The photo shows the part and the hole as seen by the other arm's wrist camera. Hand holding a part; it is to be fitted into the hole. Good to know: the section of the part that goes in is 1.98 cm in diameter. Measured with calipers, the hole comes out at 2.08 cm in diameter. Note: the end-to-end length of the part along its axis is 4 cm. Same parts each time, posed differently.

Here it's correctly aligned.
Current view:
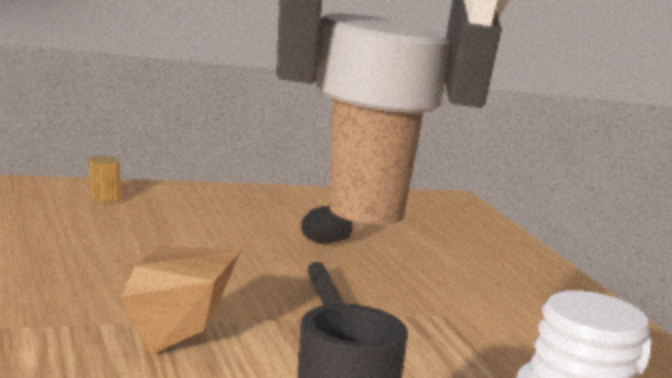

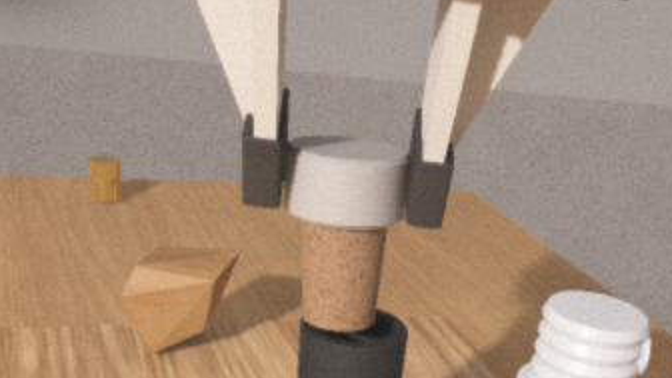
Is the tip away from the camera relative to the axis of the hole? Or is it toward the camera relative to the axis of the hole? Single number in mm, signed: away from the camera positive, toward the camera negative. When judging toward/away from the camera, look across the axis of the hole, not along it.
-3
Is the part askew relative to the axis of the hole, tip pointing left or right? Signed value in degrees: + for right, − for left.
2
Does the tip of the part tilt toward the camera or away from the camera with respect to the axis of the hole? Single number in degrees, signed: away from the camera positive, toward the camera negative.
-2
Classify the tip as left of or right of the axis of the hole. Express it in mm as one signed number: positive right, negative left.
-4
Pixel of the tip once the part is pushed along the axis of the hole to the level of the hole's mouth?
[337, 327]

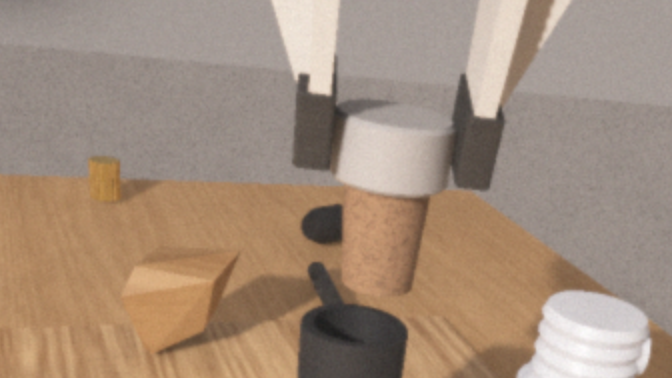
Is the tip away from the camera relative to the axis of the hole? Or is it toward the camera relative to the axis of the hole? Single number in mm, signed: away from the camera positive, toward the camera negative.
2
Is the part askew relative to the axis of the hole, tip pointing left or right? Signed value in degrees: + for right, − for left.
0
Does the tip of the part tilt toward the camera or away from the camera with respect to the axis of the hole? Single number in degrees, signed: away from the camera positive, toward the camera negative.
1
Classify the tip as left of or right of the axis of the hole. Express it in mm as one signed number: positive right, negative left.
4
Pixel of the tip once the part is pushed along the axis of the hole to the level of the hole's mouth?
[372, 322]

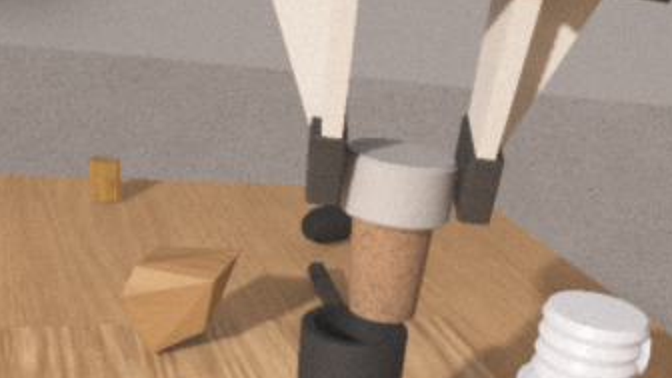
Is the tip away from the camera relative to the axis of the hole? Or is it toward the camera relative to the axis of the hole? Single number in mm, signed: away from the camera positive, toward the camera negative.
11
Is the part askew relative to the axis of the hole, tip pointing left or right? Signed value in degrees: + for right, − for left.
0
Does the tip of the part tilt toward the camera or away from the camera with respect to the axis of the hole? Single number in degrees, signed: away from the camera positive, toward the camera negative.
0
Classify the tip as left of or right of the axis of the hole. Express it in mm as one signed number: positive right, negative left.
6
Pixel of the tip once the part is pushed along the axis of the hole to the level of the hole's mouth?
[381, 311]

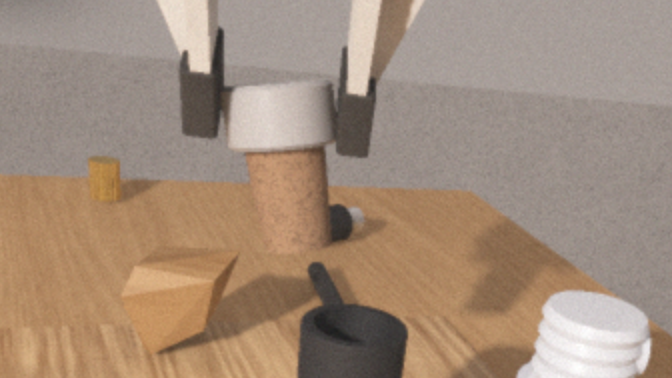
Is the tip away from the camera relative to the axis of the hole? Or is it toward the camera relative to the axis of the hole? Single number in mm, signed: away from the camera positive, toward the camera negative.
25
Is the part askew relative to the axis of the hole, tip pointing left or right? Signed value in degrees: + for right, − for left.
12
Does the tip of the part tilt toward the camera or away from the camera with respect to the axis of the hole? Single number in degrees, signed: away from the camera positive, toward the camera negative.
-8
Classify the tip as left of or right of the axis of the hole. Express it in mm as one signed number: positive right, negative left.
-16
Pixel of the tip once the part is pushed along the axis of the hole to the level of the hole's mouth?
[296, 280]
